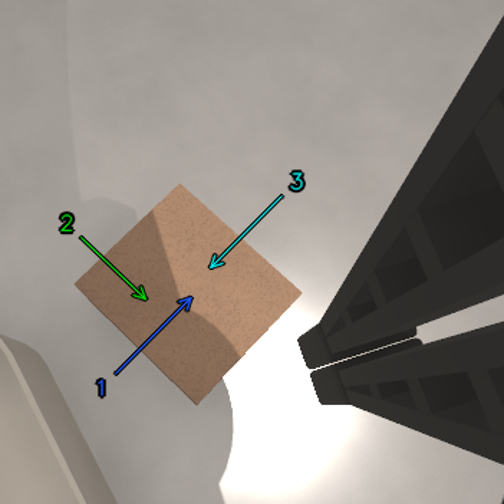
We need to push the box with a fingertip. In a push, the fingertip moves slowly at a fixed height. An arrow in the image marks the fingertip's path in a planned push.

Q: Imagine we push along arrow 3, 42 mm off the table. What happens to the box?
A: It slides along with almost no turn.
